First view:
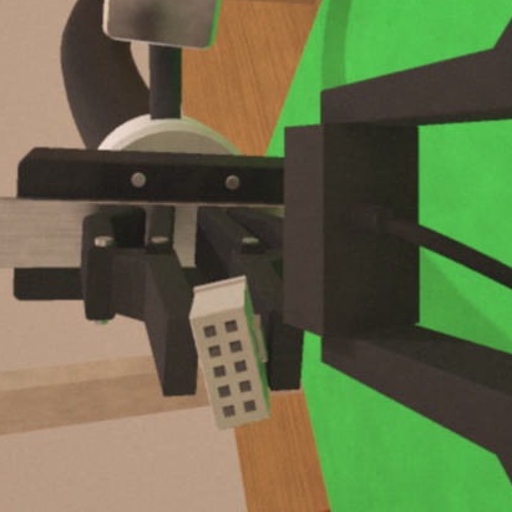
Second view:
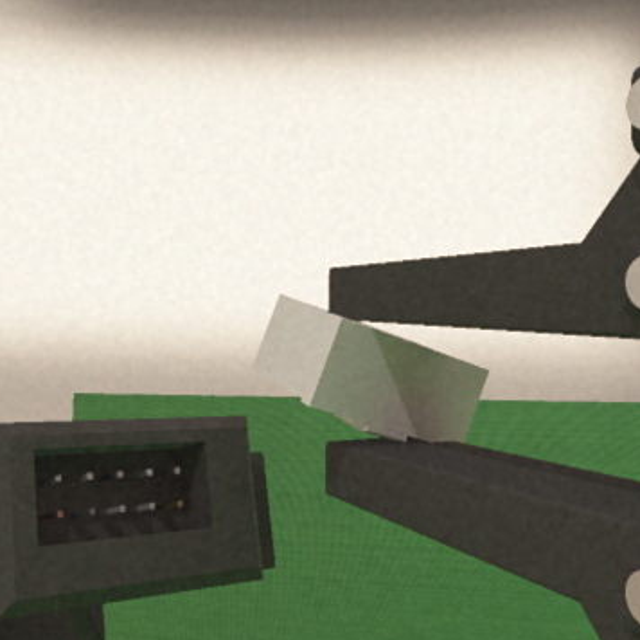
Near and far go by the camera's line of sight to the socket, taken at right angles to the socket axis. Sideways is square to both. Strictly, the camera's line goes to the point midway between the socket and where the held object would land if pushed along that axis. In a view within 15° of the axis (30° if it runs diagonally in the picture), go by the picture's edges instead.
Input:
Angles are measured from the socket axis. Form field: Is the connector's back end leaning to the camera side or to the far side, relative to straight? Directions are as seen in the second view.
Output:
The back end leans 13.8° to the camera side.

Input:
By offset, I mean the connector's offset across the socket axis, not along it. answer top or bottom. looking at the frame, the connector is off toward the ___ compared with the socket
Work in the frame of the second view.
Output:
top

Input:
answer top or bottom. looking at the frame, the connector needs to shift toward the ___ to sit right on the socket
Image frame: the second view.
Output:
bottom

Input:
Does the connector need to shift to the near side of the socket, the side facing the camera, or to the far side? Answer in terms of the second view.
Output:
near

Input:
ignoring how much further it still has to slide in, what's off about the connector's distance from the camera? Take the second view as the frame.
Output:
it's too far

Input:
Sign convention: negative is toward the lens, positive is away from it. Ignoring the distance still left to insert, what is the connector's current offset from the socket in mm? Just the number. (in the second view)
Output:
33.3

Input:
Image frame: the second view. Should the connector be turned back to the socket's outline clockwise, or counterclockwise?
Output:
counterclockwise

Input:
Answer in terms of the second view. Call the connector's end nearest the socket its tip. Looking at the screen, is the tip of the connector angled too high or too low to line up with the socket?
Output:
Too high

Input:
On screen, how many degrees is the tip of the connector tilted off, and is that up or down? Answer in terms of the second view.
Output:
24.3°, up

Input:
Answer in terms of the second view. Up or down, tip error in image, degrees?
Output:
Up 24.3°

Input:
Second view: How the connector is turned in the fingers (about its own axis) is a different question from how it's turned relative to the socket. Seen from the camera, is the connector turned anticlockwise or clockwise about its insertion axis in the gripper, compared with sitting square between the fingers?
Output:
Clockwise

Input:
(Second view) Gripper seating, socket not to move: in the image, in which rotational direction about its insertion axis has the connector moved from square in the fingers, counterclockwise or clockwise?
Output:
Clockwise

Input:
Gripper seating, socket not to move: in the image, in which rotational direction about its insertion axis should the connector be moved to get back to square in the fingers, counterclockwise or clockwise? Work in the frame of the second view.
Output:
Counterclockwise
